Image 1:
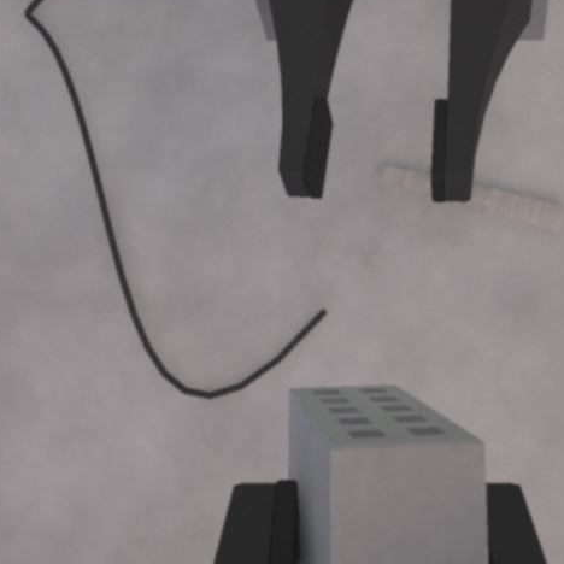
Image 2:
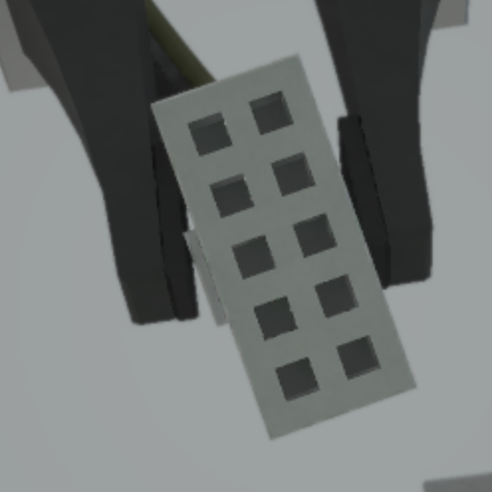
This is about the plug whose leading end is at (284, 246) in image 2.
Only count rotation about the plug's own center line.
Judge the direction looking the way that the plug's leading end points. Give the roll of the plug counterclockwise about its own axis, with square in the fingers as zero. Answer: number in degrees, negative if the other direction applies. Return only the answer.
-11

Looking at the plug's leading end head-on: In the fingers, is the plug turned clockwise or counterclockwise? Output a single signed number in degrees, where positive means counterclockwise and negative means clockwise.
11
